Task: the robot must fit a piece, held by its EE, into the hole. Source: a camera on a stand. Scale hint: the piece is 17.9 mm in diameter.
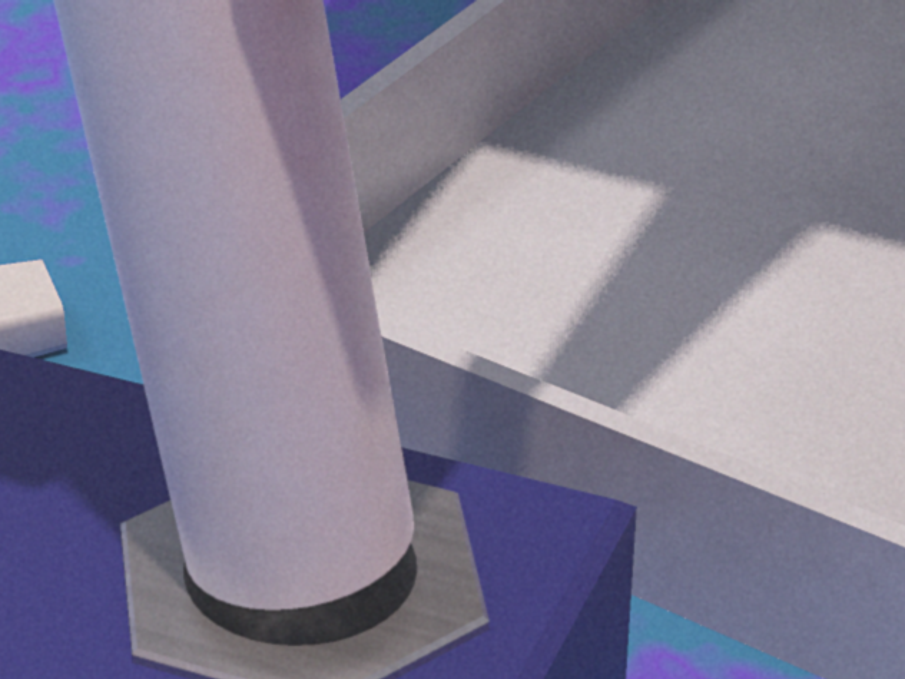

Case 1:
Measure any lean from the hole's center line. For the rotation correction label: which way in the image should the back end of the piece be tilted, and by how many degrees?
Right, 8°

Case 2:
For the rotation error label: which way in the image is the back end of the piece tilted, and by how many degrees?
Left, 8°

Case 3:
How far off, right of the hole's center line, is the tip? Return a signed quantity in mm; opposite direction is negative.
0

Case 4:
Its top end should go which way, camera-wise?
Toward the camera.

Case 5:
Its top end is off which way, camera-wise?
Away from the camera.

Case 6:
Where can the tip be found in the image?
x=299, y=538

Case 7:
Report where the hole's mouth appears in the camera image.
x=300, y=567

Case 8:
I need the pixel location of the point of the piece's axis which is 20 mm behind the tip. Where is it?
x=253, y=317

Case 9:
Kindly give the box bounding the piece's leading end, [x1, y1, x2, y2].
[185, 472, 413, 609]

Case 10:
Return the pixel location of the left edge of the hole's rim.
x=183, y=571

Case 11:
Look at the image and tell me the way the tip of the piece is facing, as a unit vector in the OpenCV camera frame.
[0.17, 0.81, 0.56]

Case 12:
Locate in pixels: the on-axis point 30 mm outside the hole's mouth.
x=287, y=244

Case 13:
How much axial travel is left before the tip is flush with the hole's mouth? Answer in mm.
3 mm

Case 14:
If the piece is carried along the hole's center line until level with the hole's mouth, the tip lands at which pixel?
x=300, y=567

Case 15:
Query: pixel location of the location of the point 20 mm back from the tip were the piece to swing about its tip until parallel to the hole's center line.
x=290, y=326

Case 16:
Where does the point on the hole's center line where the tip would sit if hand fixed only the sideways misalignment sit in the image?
x=299, y=538
